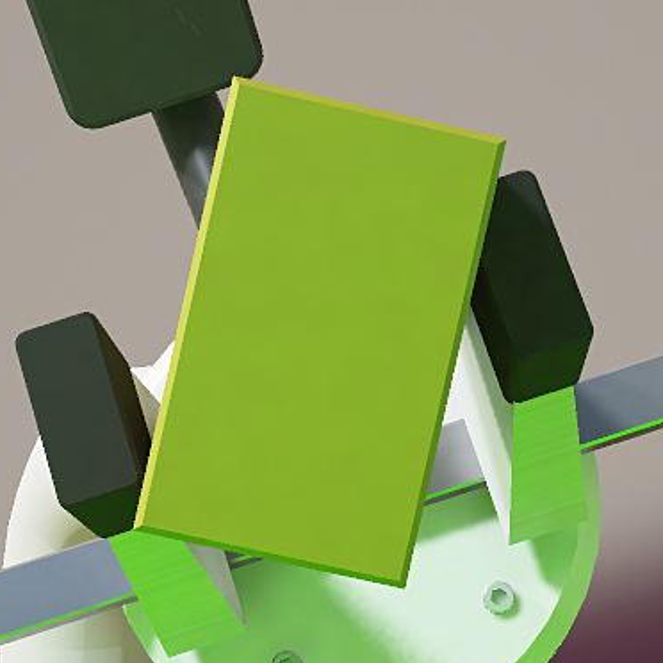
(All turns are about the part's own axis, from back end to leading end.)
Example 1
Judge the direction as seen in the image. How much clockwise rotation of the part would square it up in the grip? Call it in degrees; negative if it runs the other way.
-31
